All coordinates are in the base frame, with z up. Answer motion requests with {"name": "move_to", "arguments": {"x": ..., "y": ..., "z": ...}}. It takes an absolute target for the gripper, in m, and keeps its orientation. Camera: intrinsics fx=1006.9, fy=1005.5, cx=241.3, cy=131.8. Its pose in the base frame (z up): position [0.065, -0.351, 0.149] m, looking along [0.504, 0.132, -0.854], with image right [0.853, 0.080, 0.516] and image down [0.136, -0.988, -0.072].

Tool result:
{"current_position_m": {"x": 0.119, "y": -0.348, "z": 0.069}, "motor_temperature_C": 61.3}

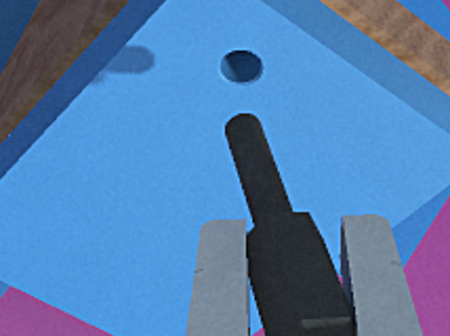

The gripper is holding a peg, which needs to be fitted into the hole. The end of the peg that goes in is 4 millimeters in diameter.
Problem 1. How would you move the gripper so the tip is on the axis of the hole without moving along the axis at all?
{"name": "move_to", "arguments": {"x": 0.120, "y": -0.349, "z": 0.068}}
